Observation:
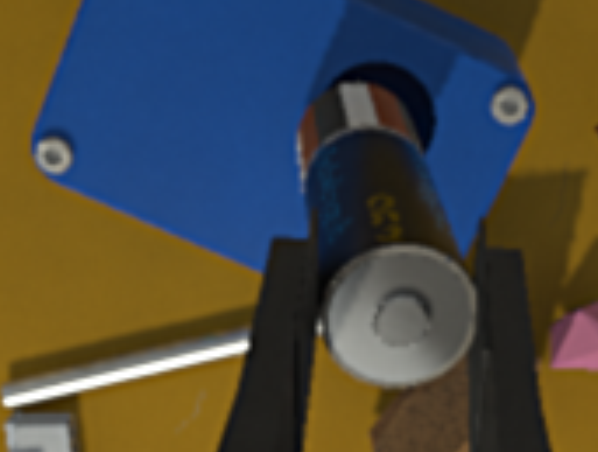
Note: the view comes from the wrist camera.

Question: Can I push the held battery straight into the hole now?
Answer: No. Tilt the held battery's rear end 7° to the left and 7° toward the top of the picture, pivoting on its tip. Move the held battery 4 mm to the right and 3 mm toward the top of the picture. Then push it straight in.
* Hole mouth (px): x=376, y=120
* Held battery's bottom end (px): x=355, y=138
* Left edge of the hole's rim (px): x=317, y=120
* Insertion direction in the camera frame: [0.01, -0.31, 0.95]
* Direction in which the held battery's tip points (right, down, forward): [-0.12, -0.43, 0.90]
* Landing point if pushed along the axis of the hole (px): x=355, y=136
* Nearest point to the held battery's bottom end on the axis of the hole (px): x=376, y=122
